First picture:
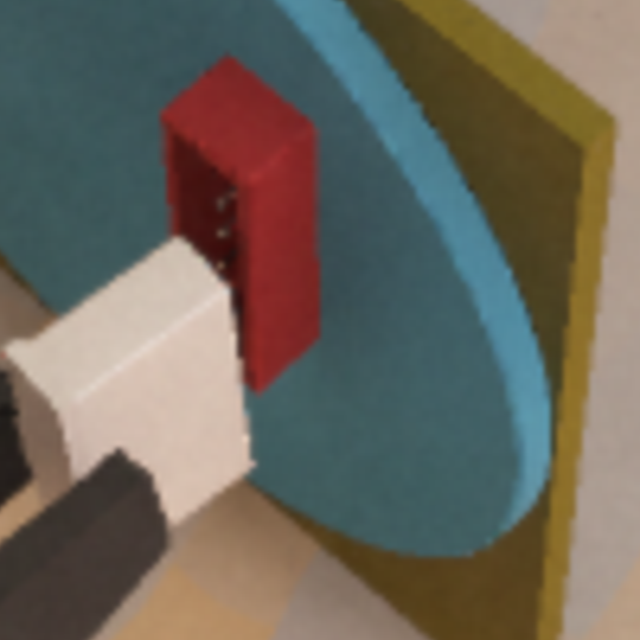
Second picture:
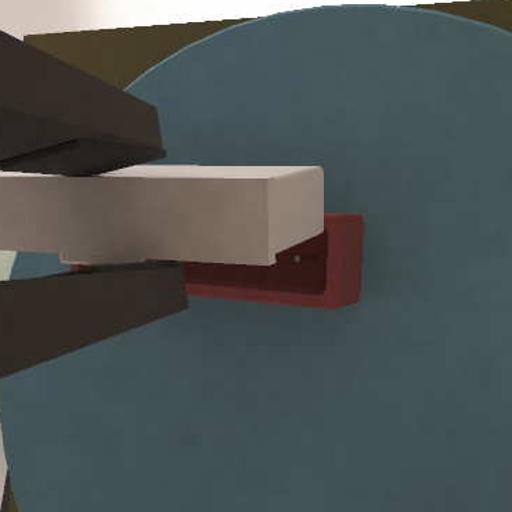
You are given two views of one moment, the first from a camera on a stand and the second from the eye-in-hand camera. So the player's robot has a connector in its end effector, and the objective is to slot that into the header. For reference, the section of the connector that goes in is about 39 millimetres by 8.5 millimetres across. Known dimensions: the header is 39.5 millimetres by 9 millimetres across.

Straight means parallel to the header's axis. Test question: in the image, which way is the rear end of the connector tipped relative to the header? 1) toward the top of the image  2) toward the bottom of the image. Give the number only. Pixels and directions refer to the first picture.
1
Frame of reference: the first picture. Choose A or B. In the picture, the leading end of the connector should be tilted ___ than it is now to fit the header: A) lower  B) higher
B
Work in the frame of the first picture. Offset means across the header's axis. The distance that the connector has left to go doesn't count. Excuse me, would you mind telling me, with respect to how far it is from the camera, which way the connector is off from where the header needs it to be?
Too near the camera
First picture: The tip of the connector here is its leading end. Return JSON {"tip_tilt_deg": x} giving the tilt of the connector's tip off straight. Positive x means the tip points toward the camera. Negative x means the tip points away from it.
{"tip_tilt_deg": 5}
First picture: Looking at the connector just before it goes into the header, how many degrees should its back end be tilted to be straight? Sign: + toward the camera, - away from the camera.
+5°
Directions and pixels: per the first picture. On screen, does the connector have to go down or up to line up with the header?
Up
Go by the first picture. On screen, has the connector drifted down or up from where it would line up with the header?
Down
